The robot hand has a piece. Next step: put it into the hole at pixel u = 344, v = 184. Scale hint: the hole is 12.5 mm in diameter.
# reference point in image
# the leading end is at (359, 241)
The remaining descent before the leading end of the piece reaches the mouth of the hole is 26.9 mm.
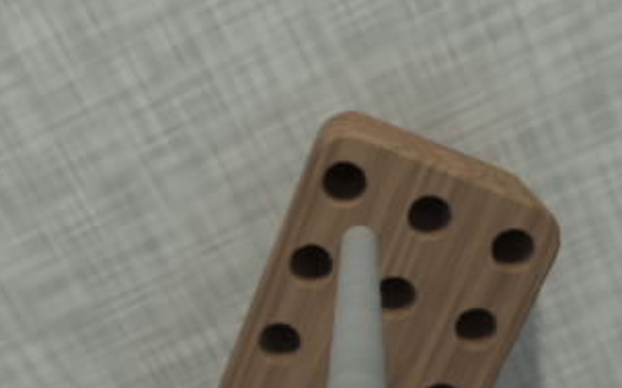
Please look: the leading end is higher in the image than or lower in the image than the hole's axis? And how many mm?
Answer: lower, 9.0 mm
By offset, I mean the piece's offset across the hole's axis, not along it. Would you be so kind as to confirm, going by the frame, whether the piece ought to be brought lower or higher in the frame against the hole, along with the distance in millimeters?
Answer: Higher, 9.0 mm
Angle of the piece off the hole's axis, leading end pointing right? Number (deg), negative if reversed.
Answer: 0
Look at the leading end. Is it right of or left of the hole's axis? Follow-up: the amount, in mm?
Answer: right, 4.4 mm
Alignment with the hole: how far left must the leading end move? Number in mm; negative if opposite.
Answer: +4.4
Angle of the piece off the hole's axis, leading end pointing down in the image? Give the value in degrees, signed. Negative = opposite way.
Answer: 0
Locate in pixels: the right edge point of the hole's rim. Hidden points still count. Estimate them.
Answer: (366, 184)
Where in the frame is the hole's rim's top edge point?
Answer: (344, 162)
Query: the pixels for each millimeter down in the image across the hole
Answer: 3.5
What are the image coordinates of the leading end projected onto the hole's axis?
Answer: (341, 206)
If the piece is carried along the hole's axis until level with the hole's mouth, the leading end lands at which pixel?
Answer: (359, 215)
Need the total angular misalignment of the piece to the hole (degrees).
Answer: 0°
